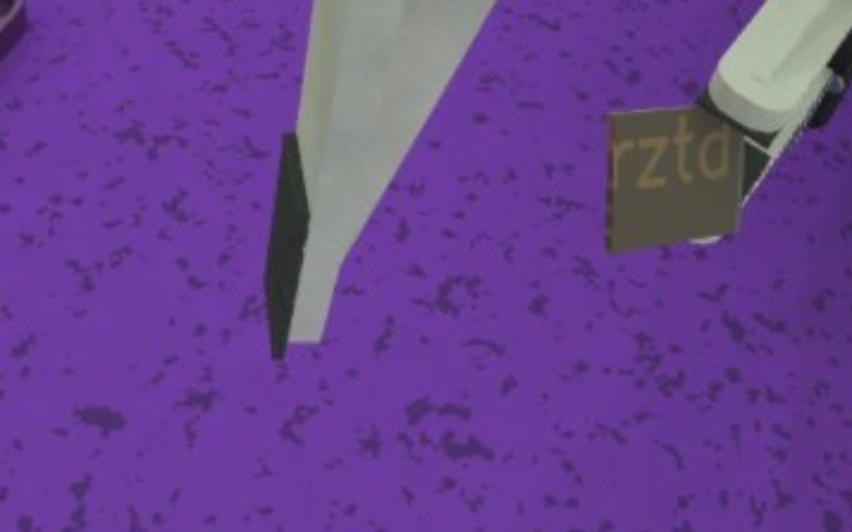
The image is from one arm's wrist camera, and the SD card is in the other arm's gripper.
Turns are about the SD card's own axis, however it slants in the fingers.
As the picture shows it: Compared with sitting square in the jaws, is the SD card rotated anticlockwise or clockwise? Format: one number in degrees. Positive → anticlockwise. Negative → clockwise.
31
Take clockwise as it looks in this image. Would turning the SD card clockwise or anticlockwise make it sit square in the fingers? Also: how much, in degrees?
31° clockwise
